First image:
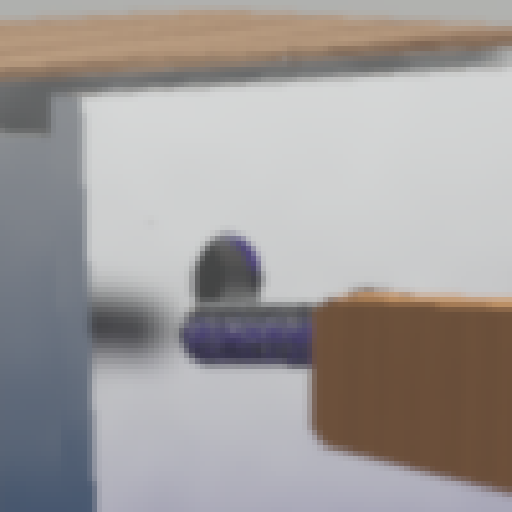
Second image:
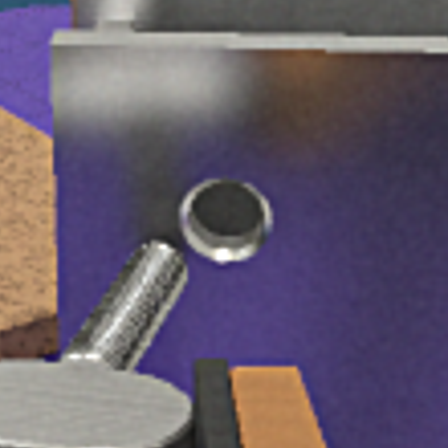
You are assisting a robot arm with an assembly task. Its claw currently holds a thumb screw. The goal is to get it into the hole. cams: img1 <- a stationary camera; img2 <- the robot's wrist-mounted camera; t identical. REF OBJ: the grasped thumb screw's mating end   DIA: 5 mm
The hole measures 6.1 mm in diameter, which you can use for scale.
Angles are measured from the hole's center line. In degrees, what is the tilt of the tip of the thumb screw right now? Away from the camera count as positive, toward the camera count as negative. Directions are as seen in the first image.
+9°
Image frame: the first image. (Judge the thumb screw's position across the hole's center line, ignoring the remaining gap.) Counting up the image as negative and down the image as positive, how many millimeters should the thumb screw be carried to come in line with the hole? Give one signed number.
-4.1 mm
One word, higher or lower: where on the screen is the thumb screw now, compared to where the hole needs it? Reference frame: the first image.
lower
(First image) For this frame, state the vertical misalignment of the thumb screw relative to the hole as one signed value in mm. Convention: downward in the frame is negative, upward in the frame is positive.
-4.1 mm
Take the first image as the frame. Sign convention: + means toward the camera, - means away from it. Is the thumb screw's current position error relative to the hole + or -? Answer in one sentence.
The error is +.
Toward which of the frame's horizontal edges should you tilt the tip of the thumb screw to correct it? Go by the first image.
Toward the top edge
